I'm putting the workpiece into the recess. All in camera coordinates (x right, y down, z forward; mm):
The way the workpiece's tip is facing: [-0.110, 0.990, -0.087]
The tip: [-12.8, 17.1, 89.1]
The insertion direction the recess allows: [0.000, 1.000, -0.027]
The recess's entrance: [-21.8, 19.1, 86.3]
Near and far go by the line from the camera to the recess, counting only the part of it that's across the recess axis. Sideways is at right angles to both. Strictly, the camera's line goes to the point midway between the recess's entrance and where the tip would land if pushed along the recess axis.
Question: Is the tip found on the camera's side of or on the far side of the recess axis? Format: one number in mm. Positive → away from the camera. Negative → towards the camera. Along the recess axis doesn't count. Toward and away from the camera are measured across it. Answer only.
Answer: 0.9

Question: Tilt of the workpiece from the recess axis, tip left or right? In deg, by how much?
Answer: left, 7°

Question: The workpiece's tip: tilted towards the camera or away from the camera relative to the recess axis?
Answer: towards

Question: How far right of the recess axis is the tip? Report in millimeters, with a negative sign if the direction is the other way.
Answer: 9.3
